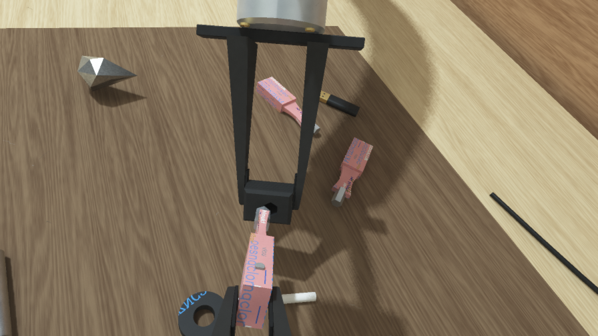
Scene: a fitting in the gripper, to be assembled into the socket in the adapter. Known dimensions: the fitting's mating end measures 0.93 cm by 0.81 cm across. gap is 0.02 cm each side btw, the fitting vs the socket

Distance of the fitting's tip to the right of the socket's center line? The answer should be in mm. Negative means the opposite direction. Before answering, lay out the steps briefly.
Tip at [262, 212], socket at [270, 209]
Gap along the axis ≈ 5.5 mm
Pushed straight in, it lands at [264, 208]
Its miss has a component of 6.1 px left
Scale that way ≈ 1.66 px/mm
Offset = 6.1 / 1.66 = 3.7 mm
=> -3.7
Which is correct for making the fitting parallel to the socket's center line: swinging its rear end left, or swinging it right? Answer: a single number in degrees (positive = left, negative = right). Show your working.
Tip at [262, 212]
50 mm back along its center line: [257, 262]
If it were straight, that would be at [246, 262]
The difference has a component of 10.4 px right
At about 2.16 px/mm, that's 10.4 / 2.16 = 4.8 mm
Its rear end leans asin(4.8 / 50) = 6° that way, so its tip points left
=> 6
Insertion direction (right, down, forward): [0.06, -0.34, 0.94]
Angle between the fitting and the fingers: 3°
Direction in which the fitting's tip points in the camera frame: [-0.04, -0.35, 0.94]
